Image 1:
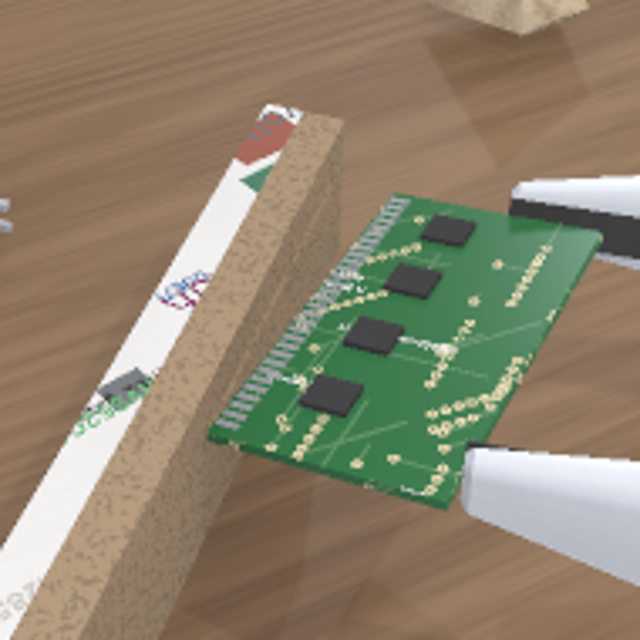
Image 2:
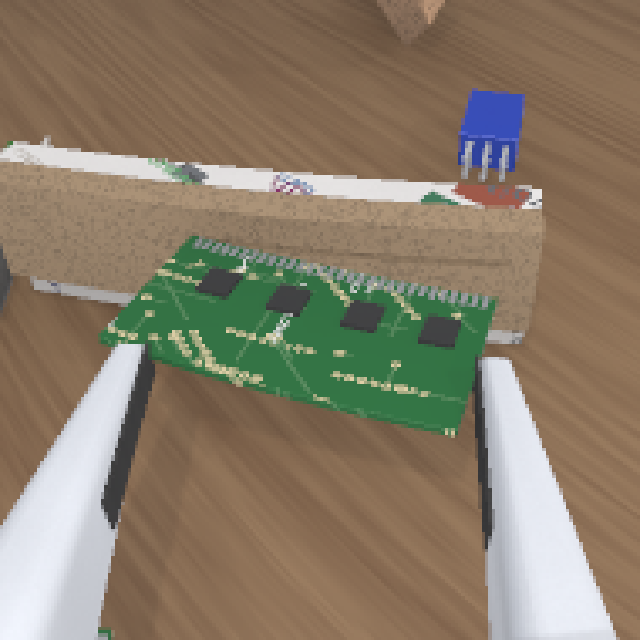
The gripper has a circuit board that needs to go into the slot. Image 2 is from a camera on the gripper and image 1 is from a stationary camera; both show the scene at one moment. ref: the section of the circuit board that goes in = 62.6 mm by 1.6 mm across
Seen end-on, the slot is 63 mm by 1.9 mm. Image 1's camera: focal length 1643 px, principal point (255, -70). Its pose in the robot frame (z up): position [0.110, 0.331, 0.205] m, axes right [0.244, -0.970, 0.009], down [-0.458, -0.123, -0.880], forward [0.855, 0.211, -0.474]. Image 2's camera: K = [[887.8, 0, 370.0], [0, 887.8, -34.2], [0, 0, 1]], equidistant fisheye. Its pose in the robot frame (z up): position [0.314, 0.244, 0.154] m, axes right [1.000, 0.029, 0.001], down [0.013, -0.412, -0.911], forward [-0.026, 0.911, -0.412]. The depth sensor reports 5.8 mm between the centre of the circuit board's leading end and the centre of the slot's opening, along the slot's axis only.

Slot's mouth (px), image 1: (276, 294)
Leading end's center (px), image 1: (308, 305)
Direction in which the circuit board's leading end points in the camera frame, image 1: [-0.86, -0.10, 0.50]
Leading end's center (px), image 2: (337, 271)
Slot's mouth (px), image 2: (350, 255)
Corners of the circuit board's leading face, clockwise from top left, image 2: (196, 235), (492, 296), (491, 303), (197, 242)
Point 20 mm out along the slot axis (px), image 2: (335, 327)
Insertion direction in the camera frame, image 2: [0.11, -0.41, 0.91]
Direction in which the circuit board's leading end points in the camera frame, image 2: [0.28, -0.24, 0.93]
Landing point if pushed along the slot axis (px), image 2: (341, 251)
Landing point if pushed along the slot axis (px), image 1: (273, 296)

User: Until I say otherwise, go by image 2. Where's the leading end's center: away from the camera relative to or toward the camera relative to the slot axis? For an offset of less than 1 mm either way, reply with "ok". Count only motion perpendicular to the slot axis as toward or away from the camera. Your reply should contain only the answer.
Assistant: ok

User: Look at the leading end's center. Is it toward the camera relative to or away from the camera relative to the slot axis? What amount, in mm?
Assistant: 1 mm toward

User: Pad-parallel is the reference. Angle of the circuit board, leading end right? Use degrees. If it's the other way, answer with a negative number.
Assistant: +15

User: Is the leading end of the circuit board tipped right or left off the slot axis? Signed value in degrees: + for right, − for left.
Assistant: +11

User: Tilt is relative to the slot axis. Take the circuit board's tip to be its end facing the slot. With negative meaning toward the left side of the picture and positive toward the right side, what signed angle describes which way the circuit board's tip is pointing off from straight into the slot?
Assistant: +11°

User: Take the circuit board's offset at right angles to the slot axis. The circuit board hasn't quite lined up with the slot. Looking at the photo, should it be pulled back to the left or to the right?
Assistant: It should be pulled back to the right.

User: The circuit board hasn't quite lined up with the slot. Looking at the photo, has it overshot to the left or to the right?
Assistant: It has overshot to the left.

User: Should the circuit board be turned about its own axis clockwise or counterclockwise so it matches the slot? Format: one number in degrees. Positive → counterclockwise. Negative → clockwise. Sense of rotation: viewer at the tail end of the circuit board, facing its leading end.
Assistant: 0

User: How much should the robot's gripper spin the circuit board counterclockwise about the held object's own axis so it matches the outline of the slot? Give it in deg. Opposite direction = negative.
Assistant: 0

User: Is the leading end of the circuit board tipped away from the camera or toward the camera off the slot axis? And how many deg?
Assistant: 8° away

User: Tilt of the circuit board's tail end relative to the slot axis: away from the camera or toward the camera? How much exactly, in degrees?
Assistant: 8° toward
